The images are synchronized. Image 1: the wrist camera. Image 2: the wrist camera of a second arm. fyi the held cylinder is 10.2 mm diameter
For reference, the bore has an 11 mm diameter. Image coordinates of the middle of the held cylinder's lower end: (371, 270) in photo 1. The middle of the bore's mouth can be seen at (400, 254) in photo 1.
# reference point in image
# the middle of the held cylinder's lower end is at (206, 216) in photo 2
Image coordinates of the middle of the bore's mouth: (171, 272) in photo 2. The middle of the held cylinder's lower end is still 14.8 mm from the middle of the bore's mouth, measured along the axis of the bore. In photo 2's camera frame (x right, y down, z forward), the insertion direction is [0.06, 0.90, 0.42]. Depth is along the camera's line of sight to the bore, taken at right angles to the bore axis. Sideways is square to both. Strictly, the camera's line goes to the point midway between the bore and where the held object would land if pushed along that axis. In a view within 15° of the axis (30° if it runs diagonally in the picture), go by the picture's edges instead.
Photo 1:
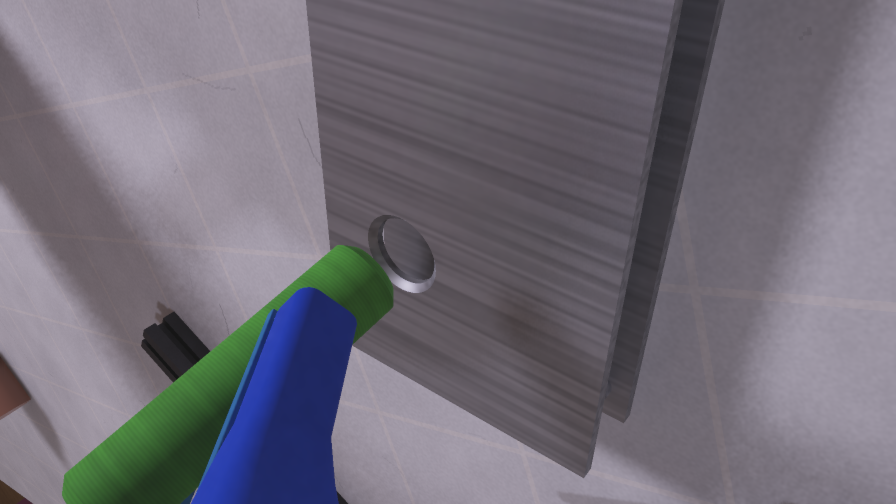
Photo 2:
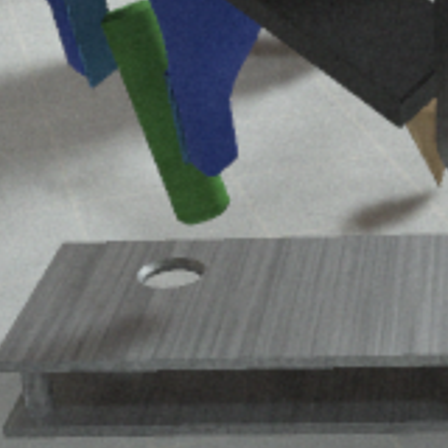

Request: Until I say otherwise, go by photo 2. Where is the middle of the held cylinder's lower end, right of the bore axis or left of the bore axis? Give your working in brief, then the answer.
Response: Tip at (206, 216), bore at (171, 272)
Gap along the axis ≈ 14.8 mm
Pushed straight in, it lands at (214, 290)
Its miss has a component of 40.8 px right
Scale that way ≈ 5.37 px/mm
Offset = 40.8 / 5.37 = 7.6 mm
Answer: right
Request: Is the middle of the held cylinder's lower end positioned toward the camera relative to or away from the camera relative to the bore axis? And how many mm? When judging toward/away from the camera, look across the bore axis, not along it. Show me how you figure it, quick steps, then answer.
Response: Photo 2: tip at (206, 216), bore at (171, 272)
Photo 1: tip at (371, 270), bore at (400, 254)
Let g be the gap along the axis, d the offset away from photo 2's camera, and s the offset to the right in photo 2
s ≈ 7.6 mm
In photo 2 it looks 9.2 mm out along the axis: 0.91 g + 0.42 d - 0.01 s = 9.2
In photo 1 it looks -0.5 mm across the axis (down is positive): -0.58 d - 0.82 s = -0.5
Solving: g = 14.8 mm, d = -9.9 mm
Answer: toward, 9.9 mm
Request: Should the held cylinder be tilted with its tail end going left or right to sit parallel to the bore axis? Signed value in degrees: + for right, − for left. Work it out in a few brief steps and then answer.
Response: Tip at (206, 216)
30 mm back along its center line: (145, 59)
If it were straight, that would be at (188, 56)
The difference has a component of 42.8 px left
At about 5.8 px/mm, that's 42.8 / 5.8 = 7.4 mm
Its tail end leans asin(7.4 / 30) = 14° that way, so its tip points right
Answer: 14
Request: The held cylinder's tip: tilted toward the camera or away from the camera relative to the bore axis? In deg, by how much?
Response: toward, 11 degrees
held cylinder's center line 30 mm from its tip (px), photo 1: (168, 449)
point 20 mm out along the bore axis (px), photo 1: (302, 325)
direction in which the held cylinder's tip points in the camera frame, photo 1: [0.68, -0.62, 0.39]
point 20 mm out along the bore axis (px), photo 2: (159, 174)
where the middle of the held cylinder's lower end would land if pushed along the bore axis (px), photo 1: (444, 218)
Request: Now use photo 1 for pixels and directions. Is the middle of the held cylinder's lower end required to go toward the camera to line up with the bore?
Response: no
